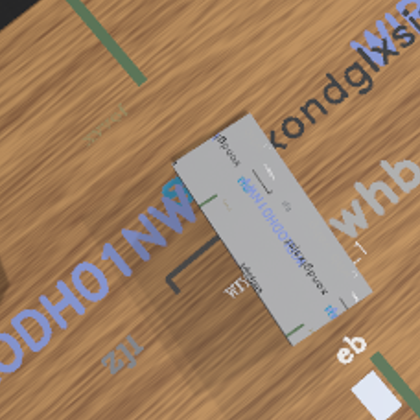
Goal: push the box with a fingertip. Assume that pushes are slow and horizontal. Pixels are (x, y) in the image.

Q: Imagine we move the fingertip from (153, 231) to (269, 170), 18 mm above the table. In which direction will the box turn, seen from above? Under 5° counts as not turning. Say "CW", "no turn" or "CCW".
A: CW
